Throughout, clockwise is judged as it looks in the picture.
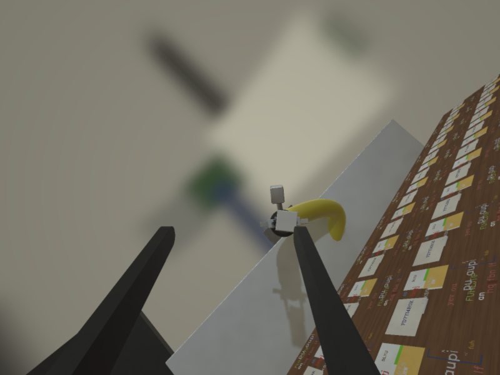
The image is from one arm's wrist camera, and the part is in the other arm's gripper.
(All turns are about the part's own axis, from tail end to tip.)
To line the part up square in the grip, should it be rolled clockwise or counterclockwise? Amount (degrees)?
Counterclockwise, 11°
